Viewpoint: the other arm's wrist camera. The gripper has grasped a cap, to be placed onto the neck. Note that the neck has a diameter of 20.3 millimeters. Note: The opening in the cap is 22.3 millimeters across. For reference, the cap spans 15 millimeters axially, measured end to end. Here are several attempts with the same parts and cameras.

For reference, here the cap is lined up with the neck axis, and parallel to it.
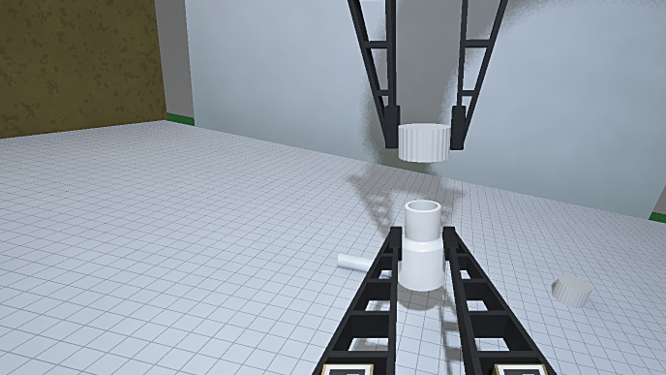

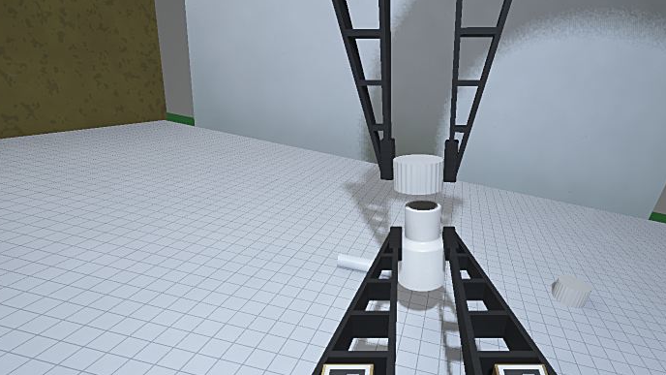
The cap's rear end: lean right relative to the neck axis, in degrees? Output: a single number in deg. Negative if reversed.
-0.4

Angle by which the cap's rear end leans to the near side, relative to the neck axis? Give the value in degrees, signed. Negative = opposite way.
-0.3

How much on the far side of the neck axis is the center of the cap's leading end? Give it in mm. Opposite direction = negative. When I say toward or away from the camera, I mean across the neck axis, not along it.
-1

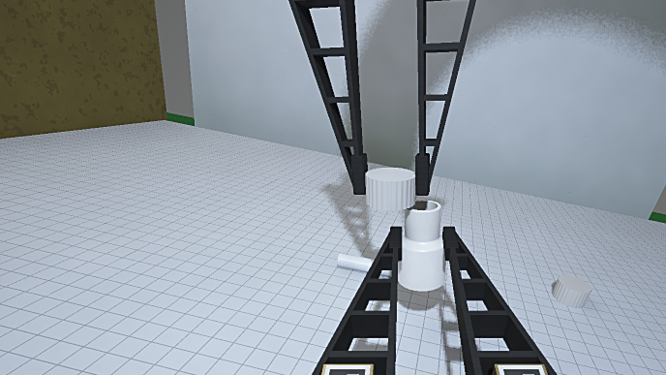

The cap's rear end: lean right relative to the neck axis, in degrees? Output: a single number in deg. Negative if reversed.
1.6

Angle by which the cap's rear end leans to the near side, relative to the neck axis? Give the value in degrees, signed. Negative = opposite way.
1.7

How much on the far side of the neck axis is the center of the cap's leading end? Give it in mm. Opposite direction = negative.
-4

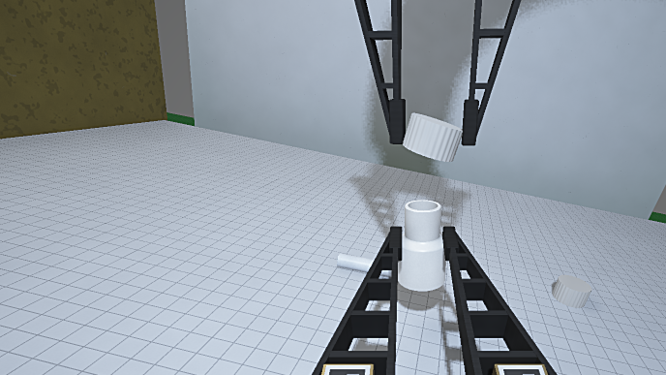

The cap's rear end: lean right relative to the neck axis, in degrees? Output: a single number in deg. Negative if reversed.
17.1

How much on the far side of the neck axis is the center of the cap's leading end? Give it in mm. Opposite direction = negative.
-6

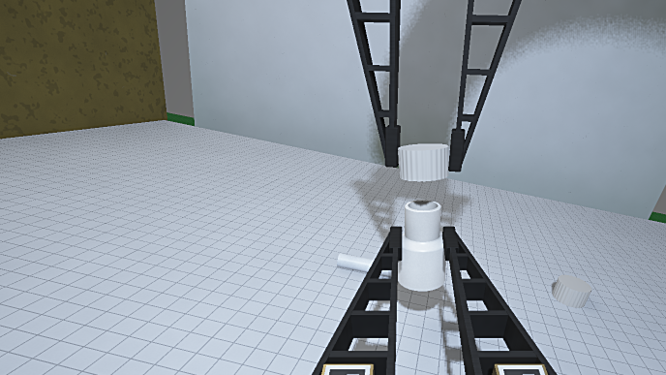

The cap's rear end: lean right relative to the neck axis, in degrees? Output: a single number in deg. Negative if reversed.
-2.8

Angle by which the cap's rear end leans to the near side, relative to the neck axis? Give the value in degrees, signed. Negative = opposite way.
-2.3

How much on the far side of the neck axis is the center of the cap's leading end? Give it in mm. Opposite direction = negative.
2

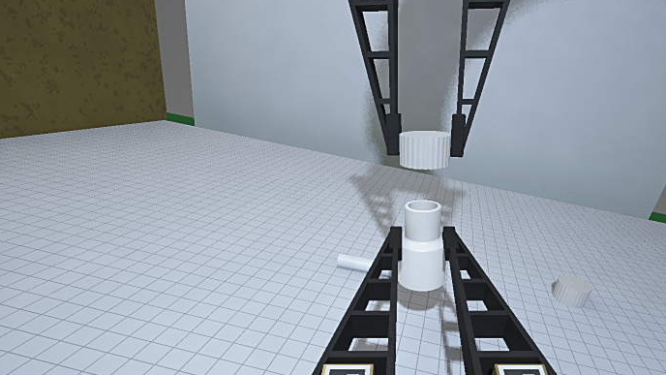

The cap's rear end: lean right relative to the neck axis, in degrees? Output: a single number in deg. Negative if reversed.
0.0

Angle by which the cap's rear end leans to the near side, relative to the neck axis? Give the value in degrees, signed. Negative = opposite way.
0.0

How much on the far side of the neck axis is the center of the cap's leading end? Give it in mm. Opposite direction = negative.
3

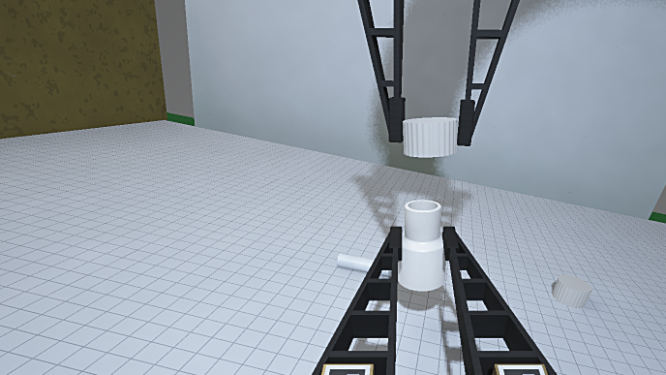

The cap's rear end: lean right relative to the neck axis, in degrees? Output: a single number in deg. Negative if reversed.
-2.6

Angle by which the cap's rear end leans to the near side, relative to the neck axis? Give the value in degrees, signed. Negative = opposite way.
-0.2

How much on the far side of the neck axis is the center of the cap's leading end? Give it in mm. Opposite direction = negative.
-6

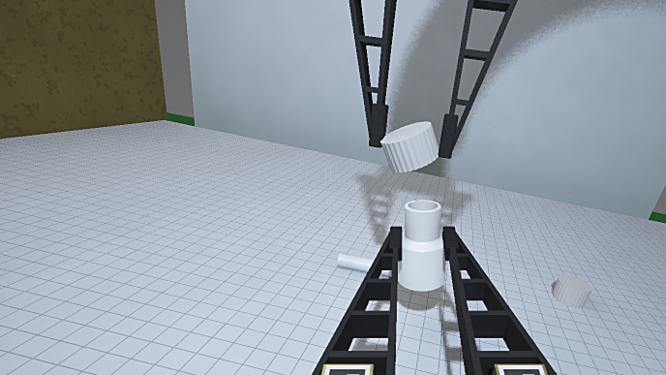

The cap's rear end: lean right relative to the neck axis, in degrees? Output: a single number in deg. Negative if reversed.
-18.3

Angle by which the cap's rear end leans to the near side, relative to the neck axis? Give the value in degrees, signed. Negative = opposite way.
7.5

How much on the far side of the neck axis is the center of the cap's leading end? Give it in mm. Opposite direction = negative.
-3
